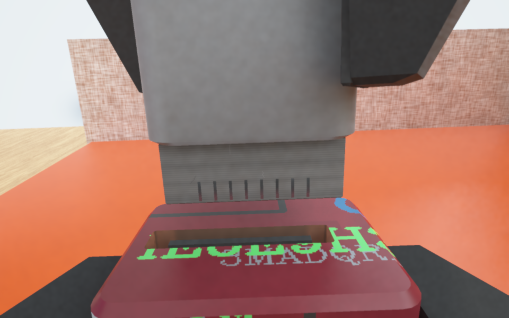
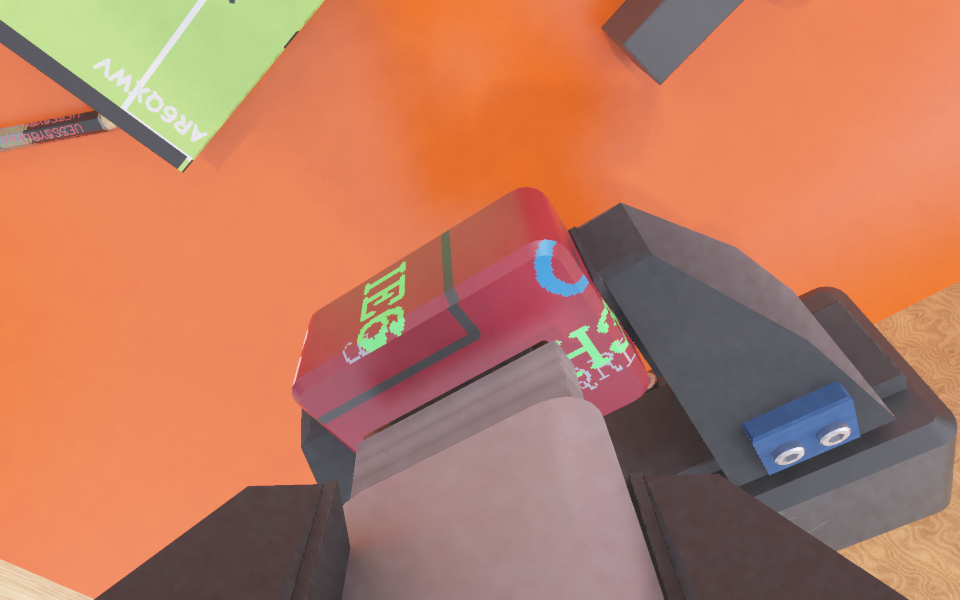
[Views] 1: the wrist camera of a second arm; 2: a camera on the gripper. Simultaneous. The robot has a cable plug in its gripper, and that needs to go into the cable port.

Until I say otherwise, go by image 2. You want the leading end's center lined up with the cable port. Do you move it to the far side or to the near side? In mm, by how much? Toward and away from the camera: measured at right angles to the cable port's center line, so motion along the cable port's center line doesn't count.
5.0 mm to the far side

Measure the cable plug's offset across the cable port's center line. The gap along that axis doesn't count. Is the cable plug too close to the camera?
Yes.

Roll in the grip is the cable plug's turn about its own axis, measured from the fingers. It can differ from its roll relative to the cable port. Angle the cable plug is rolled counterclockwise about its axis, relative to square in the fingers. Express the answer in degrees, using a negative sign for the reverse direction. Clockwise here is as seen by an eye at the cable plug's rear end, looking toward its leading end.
31
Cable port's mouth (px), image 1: x=240, y=236
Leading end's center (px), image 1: x=254, y=195
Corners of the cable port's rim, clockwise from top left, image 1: x=153, y=230, x=326, y=224, x=335, y=242, x=143, y=249
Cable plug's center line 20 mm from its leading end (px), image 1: x=249, y=81
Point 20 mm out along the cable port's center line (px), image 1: x=234, y=121
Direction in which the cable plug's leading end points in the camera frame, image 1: [0.03, 0.96, 0.28]
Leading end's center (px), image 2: x=461, y=405
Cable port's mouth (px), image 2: x=460, y=402
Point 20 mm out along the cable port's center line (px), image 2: x=469, y=524
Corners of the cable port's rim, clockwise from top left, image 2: x=360, y=437, x=545, y=338, x=566, y=366, x=385, y=459
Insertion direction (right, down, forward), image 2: [-0.08, -0.56, 0.82]
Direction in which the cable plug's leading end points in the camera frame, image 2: [-0.07, -0.56, 0.82]
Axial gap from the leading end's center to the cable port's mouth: 5.7 mm
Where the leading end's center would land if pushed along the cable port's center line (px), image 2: x=459, y=376
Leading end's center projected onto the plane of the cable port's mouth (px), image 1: x=255, y=223
